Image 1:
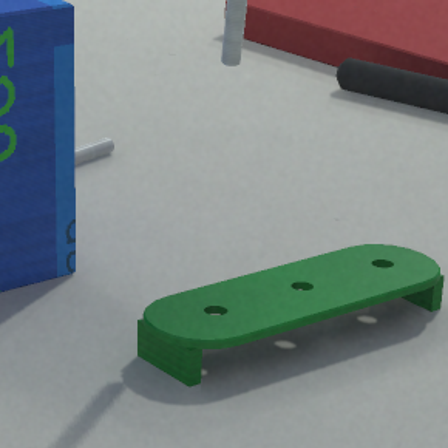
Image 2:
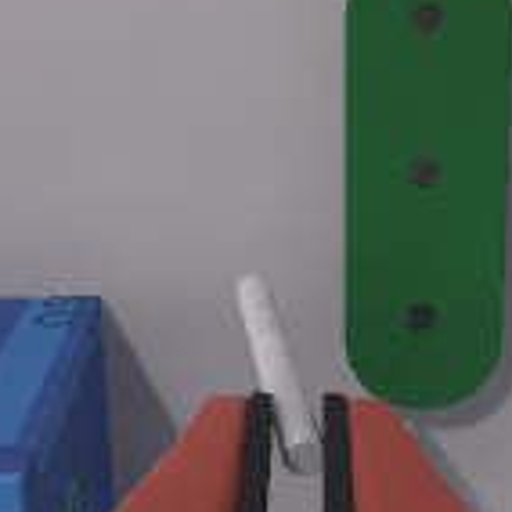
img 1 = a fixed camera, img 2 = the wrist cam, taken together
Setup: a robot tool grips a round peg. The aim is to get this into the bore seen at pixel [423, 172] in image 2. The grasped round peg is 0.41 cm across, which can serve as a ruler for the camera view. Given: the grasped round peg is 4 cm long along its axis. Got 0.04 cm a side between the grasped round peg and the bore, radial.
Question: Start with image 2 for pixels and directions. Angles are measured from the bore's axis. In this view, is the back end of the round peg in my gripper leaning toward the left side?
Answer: No
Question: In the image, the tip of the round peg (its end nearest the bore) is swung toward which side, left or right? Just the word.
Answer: left
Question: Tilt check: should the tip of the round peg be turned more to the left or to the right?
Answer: right
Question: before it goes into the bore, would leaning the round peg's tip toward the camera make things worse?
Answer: yes
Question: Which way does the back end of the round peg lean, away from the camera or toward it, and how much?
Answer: Away from the camera, 4 degrees.
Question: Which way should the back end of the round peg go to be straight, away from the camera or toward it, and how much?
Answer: Toward the camera, 4 degrees.
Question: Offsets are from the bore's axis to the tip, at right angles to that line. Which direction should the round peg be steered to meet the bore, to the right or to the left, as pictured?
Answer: It should be steered to the right.
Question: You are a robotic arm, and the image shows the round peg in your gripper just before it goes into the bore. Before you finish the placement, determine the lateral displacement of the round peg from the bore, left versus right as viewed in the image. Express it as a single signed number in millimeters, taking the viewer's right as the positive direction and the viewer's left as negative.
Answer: -24.3 mm
